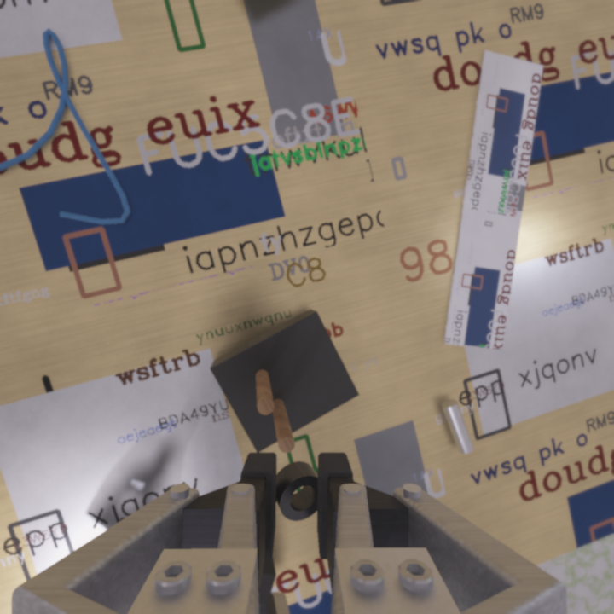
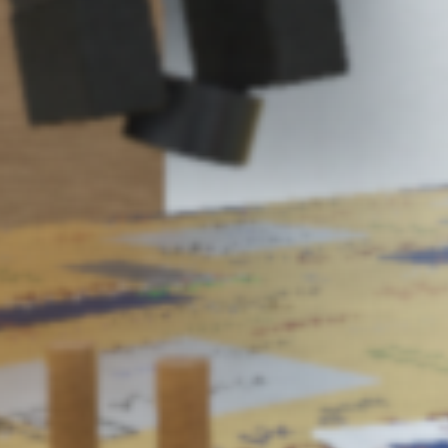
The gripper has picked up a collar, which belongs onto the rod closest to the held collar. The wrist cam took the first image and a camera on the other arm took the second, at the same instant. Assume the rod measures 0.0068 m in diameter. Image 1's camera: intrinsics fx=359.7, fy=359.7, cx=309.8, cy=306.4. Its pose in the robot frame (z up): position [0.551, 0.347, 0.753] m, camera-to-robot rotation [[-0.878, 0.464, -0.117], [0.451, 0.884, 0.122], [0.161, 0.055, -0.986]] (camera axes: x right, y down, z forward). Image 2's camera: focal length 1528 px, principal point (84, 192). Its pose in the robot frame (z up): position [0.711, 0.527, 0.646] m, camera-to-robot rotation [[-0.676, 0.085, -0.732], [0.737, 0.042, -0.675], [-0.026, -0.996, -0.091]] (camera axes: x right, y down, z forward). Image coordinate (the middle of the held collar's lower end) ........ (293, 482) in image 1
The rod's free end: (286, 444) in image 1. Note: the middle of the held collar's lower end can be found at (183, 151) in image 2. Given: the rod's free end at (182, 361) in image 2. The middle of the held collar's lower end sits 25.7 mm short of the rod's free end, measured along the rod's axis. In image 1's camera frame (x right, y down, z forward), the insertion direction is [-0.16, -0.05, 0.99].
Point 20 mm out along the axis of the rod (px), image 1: (292, 469)
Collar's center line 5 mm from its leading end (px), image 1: (299, 491)
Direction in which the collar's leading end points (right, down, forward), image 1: [-0.39, -0.17, 0.91]
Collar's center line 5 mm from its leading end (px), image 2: (194, 110)
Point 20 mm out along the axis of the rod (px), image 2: (179, 197)
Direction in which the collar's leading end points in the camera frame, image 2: [-0.24, 0.96, 0.12]
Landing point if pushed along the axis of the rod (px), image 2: (187, 363)
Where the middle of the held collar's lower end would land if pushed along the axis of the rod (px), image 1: (286, 448)

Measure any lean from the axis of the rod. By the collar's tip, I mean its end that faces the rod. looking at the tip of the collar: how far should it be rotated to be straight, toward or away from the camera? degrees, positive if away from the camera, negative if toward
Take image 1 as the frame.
+10°

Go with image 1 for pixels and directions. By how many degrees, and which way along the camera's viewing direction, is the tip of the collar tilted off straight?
10° toward the camera

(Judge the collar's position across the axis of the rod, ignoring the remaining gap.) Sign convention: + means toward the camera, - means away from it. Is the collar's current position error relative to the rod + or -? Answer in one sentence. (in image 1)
The error is -.

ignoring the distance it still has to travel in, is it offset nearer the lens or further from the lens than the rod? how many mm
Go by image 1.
further from the lens, 1.6 mm

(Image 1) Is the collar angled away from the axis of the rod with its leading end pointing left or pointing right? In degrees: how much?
12° left

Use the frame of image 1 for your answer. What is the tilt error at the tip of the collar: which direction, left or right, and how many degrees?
Left, 12°

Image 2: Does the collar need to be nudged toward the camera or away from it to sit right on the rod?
Away from it

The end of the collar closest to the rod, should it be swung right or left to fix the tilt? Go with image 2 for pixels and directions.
It should be swung right.

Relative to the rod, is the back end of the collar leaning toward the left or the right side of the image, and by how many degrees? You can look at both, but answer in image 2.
Toward the right side, 15 degrees
